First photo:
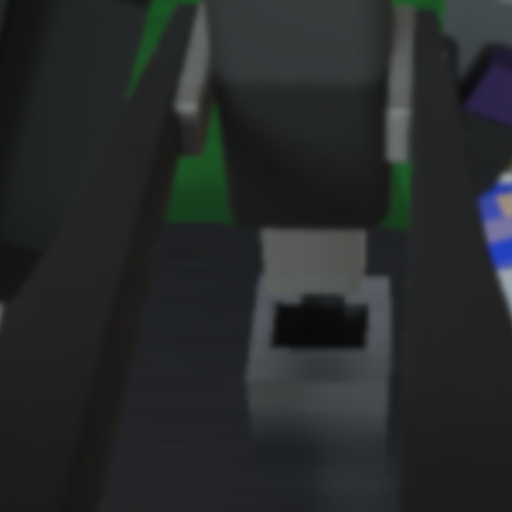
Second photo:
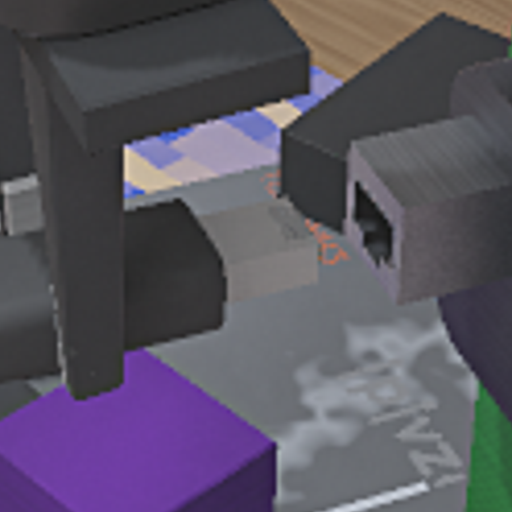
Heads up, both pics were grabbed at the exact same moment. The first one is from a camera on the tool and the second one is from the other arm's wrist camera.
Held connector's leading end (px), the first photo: (317, 273)
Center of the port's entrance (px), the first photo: (320, 326)
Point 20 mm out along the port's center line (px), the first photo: (314, 223)
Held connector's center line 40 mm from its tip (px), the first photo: (302, 28)
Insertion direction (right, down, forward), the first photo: [-0.02, 0.76, 0.66]
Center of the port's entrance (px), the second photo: (373, 223)
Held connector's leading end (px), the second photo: (302, 238)
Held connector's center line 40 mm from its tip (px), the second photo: (26, 303)
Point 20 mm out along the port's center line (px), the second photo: (242, 254)
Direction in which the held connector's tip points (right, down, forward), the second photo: [0.91, -0.16, 0.38]
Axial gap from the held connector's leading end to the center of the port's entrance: 11 mm
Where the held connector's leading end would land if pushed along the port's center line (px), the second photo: (373, 221)
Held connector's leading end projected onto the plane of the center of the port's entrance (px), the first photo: (320, 328)
